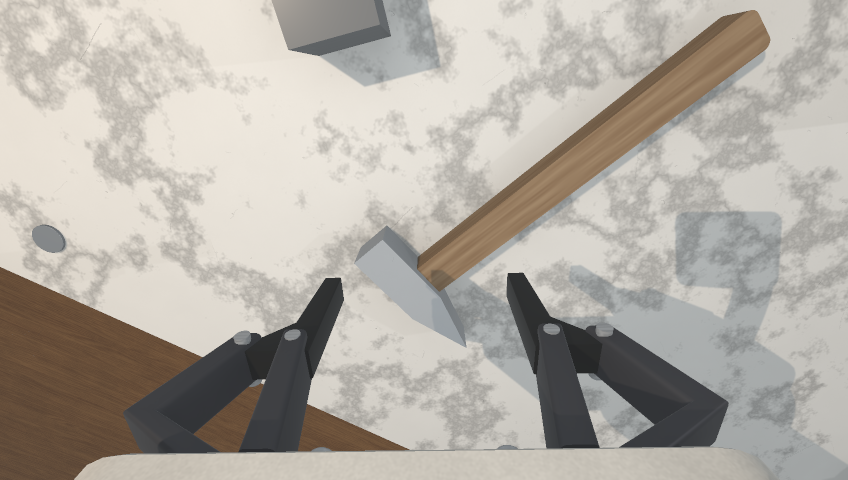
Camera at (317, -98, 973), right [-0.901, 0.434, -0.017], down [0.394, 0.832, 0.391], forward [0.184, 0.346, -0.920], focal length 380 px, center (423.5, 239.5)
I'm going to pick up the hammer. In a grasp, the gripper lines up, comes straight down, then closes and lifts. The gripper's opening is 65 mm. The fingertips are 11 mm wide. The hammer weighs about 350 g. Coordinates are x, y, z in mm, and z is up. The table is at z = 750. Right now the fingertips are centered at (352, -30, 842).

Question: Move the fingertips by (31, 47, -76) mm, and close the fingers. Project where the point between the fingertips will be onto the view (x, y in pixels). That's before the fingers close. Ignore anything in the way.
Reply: (414, 302)

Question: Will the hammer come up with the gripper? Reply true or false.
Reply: true

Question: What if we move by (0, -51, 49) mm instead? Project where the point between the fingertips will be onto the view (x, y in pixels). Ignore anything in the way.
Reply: (325, 222)

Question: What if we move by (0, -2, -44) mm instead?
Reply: (423, 240)

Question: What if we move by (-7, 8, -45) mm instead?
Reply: (444, 248)

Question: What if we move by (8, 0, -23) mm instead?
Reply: (410, 267)

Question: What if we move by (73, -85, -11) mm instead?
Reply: (154, 168)

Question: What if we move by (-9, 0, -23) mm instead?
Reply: (442, 253)

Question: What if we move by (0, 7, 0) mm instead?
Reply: (431, 300)

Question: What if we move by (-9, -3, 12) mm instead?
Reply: (442, 288)
